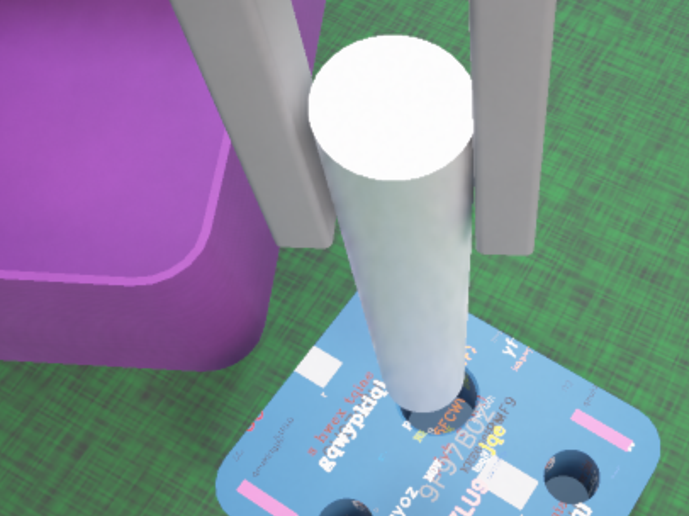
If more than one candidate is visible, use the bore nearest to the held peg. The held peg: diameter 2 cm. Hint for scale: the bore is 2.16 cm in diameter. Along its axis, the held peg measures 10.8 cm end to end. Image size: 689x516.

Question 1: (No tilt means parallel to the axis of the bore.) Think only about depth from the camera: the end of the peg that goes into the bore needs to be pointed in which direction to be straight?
Toward the camera

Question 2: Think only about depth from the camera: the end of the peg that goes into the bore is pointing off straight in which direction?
Away from the camera

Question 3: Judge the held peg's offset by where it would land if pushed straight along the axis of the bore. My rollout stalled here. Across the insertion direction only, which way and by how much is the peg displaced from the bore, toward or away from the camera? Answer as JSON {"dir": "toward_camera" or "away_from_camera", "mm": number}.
{"dir": "toward_camera", "mm": 3}

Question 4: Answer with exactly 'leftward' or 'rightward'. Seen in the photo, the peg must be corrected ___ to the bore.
rightward

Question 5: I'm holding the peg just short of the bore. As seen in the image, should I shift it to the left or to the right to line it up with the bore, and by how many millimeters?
To the right, 2 mm
